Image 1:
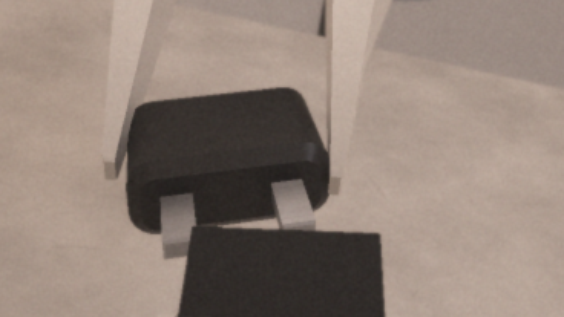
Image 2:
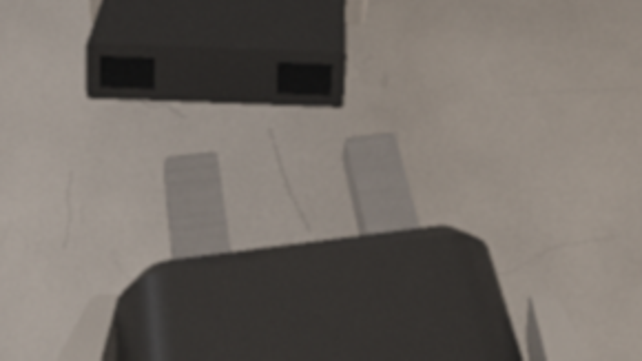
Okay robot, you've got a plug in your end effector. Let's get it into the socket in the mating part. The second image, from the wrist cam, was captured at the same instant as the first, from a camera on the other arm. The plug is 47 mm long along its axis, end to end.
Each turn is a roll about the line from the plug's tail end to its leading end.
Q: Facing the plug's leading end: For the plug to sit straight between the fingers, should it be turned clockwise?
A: Yes
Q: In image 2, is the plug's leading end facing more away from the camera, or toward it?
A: Away
